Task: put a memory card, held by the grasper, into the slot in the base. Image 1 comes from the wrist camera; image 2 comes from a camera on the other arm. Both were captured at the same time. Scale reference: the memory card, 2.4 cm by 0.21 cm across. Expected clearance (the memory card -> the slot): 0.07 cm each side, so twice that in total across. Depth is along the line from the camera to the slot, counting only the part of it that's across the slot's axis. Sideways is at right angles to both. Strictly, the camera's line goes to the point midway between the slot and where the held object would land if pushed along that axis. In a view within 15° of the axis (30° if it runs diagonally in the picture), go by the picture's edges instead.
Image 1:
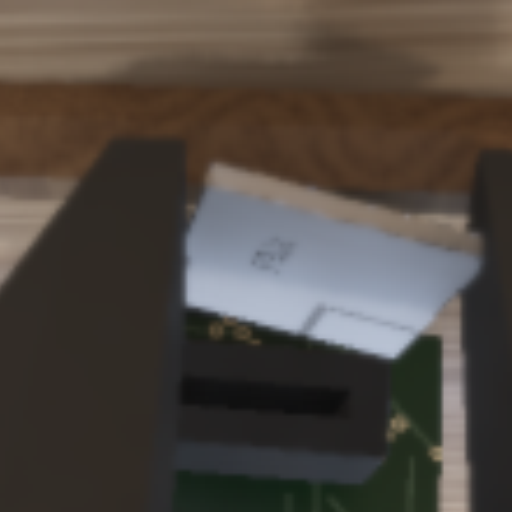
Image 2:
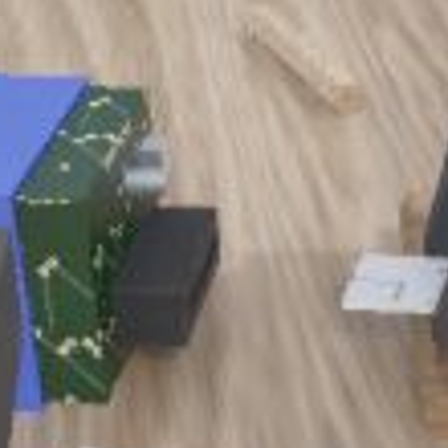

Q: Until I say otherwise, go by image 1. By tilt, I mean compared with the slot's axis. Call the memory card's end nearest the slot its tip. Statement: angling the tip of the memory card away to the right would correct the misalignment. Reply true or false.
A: true
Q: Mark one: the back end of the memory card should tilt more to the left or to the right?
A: left
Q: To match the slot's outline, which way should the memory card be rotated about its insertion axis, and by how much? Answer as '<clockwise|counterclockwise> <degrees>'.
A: counterclockwise 9
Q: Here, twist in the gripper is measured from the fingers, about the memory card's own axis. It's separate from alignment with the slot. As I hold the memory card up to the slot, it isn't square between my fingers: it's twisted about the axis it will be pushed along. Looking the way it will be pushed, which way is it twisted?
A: Clockwise
